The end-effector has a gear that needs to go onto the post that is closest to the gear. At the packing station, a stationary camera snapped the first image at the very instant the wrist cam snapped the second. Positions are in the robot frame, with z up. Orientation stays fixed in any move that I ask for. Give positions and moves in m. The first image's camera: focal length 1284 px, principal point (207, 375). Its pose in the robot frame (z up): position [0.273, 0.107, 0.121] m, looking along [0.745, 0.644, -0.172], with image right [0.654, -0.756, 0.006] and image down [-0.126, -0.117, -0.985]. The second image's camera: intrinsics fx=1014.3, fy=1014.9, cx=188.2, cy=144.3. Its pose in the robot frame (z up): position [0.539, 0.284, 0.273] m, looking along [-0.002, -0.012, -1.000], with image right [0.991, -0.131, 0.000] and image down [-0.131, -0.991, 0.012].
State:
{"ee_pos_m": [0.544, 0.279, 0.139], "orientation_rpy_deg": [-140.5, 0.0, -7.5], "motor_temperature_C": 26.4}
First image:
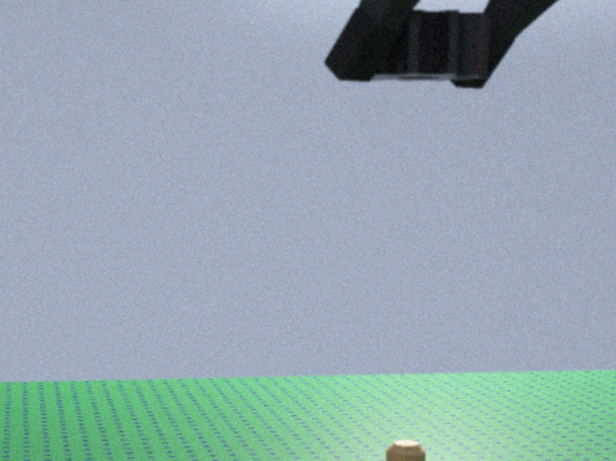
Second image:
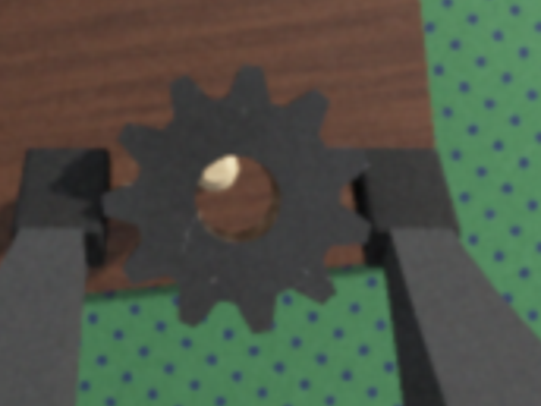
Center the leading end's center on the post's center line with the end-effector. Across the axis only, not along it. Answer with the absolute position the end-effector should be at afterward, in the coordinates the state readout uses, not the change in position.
[0.544, 0.279, 0.139]
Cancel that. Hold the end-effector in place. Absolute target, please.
[0.544, 0.279, 0.139]
